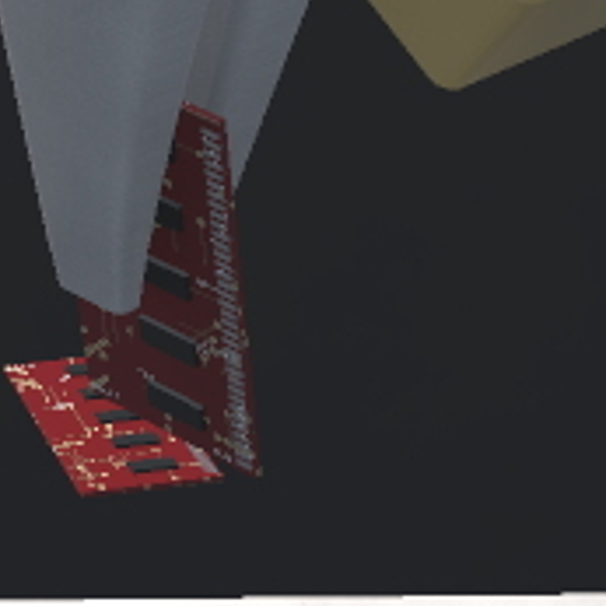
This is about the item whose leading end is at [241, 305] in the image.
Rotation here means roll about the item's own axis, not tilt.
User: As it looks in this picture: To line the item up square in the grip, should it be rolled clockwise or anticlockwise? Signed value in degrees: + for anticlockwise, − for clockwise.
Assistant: -14
